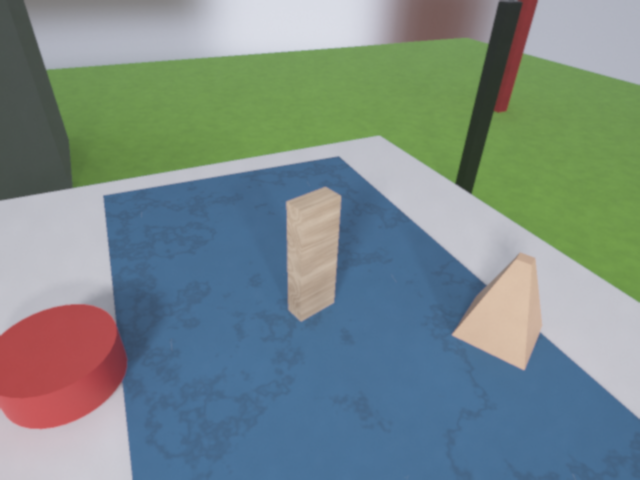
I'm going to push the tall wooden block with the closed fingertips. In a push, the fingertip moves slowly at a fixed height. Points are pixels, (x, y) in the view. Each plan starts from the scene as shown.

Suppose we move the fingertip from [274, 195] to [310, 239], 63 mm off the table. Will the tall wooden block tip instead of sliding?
Yes.

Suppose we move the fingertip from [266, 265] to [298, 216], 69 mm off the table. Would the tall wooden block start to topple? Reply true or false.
true
